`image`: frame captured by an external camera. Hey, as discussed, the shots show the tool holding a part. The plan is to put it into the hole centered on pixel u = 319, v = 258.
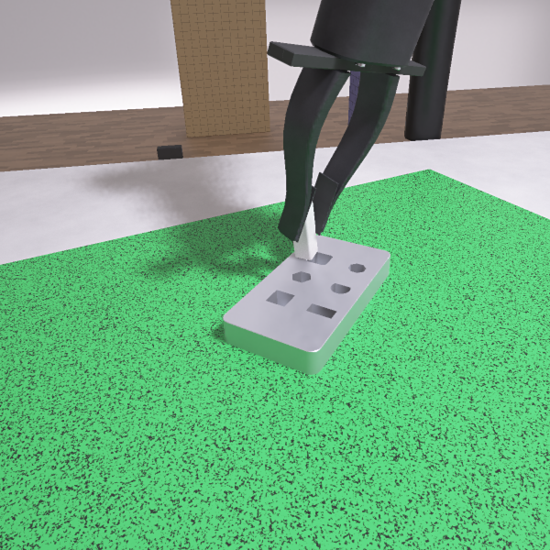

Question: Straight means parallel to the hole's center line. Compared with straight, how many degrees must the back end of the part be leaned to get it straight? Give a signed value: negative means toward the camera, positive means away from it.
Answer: +10°
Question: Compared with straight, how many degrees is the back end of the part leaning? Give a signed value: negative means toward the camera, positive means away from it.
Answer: -10°
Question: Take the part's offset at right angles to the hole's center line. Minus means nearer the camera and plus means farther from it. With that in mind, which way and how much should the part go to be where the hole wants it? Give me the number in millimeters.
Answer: -4.0 mm
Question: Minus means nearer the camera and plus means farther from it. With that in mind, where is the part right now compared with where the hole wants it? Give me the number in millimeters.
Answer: +4.0 mm
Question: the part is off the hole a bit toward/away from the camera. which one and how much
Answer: away, 4.0 mm
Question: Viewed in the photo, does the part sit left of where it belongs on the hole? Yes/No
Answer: Yes
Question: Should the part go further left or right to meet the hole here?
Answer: right
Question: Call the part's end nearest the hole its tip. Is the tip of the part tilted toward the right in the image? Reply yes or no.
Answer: yes
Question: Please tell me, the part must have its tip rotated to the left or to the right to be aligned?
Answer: To the left.
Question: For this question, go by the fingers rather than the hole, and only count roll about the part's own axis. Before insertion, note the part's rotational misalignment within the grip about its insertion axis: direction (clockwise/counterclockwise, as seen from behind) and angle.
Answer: Counterclockwise, 16°
